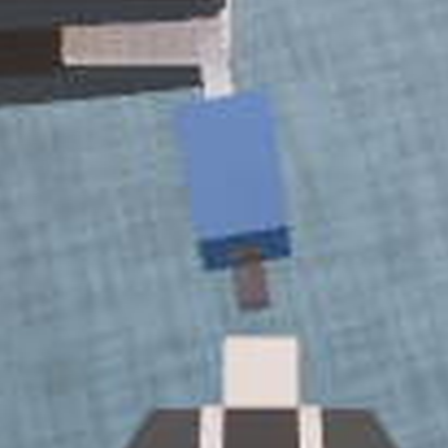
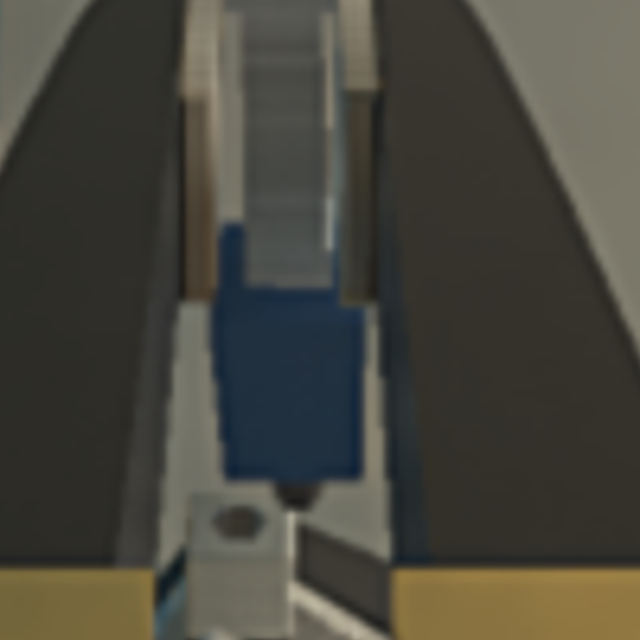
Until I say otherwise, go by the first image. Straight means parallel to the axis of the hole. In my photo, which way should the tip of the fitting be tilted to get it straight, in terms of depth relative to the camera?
Away from the camera

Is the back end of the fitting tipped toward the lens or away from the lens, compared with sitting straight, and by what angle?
Away from the lens, 2.2°

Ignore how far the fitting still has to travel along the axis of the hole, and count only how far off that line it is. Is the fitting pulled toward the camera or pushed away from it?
pulled

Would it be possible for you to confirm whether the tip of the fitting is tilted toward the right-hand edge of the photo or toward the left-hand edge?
It is tilted toward the right-hand edge.

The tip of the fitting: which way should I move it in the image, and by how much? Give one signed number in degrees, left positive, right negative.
9.2°

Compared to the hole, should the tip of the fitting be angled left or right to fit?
Left.
